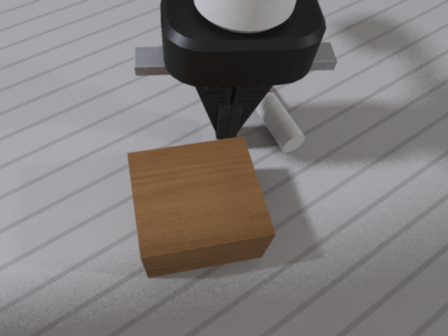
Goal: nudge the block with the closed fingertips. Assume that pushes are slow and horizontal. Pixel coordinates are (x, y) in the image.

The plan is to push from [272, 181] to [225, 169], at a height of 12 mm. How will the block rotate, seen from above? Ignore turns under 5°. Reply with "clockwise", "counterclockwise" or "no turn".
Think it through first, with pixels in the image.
In the image, it goes mostly left.
The center of mass is at [196, 206].
The push's line passes above the center of mass.
Pushing left, above the center of mass, turns it counterclockwise.
Answer: counterclockwise
